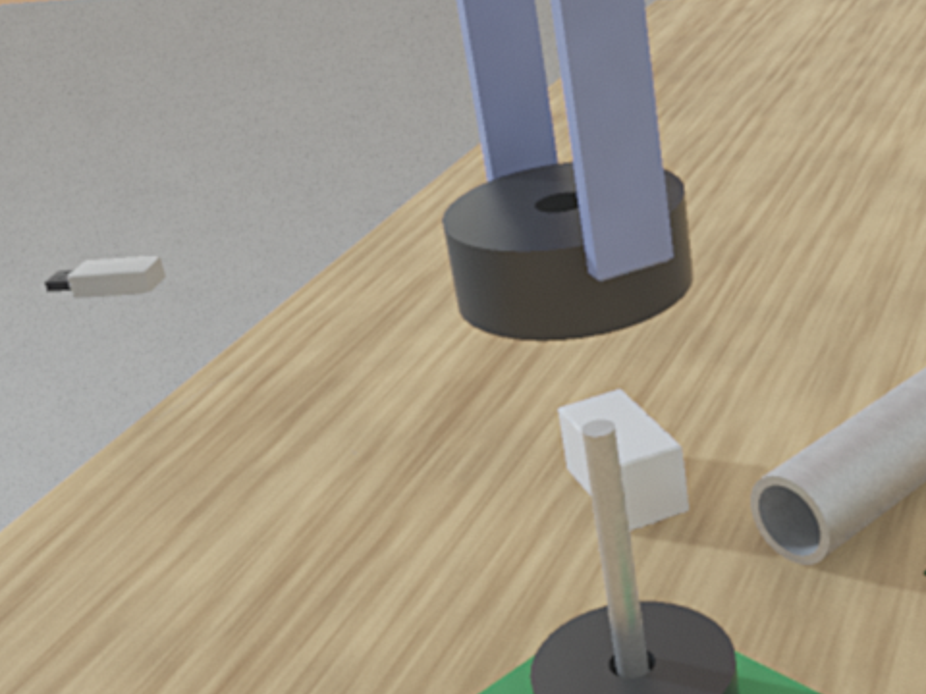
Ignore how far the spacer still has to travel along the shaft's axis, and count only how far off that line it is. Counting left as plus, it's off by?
0.6 mm
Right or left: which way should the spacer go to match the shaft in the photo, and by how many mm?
Right, 0.6 mm
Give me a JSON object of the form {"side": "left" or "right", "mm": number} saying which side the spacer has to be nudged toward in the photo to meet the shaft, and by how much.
{"side": "right", "mm": 0.6}
